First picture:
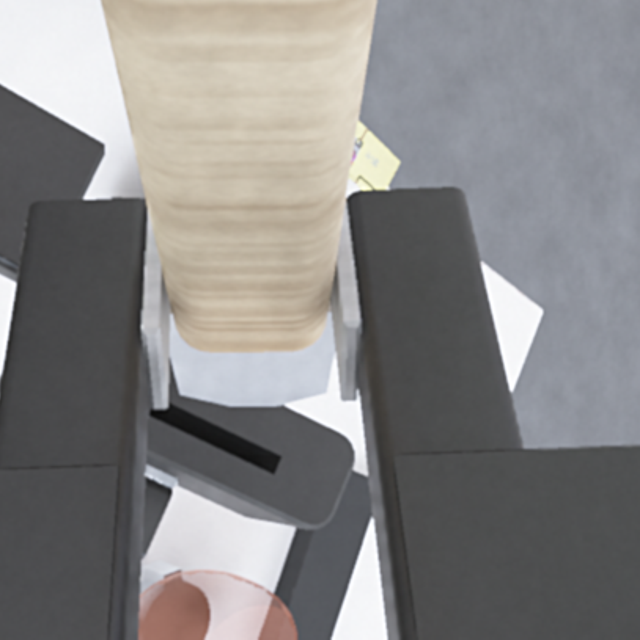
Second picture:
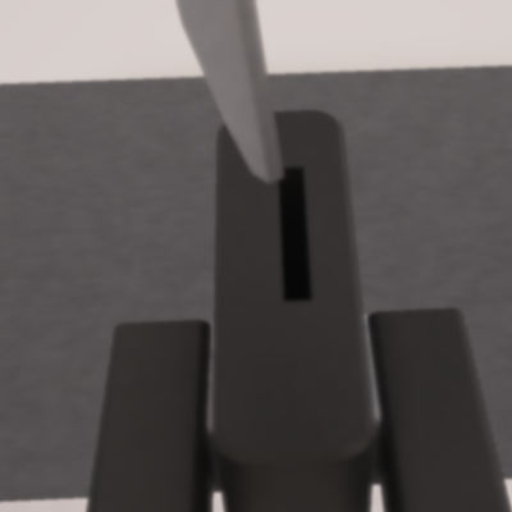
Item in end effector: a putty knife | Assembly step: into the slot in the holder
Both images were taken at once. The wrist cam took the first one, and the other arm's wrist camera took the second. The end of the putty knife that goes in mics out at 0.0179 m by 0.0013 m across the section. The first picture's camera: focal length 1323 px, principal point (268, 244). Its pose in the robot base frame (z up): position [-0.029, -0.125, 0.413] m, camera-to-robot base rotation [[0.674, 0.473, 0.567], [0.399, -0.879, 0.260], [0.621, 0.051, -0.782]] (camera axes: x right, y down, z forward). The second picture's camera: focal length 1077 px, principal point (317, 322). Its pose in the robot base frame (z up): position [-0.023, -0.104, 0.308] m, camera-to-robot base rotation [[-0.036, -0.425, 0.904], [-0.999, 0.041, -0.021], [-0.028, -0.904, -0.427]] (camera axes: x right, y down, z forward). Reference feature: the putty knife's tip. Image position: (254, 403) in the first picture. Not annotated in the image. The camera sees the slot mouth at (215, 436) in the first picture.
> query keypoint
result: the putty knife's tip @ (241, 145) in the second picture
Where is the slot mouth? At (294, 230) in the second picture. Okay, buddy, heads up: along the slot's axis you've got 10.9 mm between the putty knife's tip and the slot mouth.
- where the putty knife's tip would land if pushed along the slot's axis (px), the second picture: (248, 231)
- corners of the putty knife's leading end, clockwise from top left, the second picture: (224, 122), (231, 119), (258, 169), (252, 172)
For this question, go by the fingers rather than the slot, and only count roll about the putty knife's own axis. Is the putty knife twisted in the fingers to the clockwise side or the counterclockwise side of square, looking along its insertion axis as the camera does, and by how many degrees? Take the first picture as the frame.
the clockwise side, 2 degrees
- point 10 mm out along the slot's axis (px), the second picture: (291, 152)
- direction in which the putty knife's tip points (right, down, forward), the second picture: [0.05, 0.36, 0.93]
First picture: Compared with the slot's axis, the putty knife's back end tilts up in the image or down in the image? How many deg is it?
up, 12°
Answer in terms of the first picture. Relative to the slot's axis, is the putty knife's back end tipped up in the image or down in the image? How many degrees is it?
up, 12°
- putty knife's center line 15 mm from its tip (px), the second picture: (220, 50)
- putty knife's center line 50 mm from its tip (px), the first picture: (249, 282)
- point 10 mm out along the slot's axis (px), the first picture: (236, 435)
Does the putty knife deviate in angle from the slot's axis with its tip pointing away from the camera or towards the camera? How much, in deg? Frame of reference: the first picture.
away, 17°
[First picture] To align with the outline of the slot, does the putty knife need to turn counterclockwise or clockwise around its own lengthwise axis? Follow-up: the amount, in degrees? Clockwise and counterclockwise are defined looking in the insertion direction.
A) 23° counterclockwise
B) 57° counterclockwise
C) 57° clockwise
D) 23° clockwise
D
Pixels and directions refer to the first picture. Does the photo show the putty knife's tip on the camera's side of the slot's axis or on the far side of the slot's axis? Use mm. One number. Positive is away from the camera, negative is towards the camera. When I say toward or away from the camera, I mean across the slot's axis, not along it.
2.3
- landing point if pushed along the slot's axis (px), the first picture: (230, 405)
